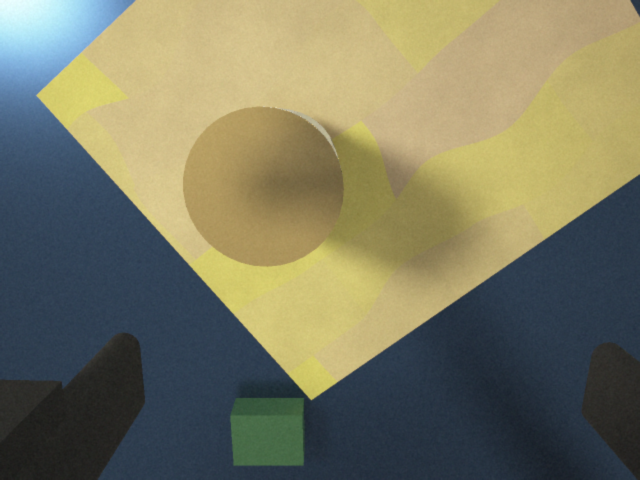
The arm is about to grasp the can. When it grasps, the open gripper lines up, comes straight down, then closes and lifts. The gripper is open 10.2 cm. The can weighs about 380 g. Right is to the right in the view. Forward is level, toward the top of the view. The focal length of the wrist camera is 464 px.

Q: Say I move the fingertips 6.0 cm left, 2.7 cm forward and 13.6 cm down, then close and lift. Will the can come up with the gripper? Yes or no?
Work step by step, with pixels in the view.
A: Open fingertips: (123, 178) and (326, 182)
Their height above the table: 8.9 cm
Way in: a finger hits the can at (338, 173).
Answer: No
